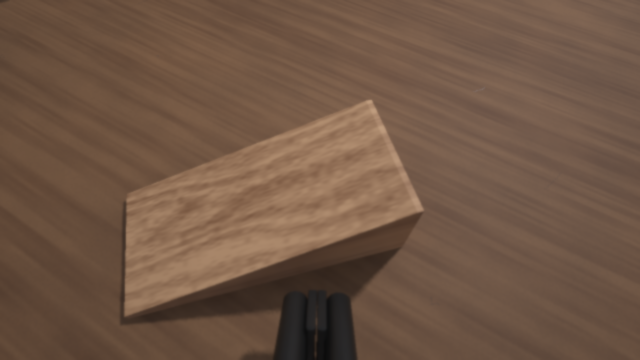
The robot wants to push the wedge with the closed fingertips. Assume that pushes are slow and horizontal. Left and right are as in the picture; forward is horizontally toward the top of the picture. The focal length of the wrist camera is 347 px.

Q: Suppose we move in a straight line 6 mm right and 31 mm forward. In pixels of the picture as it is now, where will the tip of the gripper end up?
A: (334, 217)

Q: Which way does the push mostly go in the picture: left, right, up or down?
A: up

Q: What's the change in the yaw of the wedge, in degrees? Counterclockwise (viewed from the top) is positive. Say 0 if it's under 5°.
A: 15
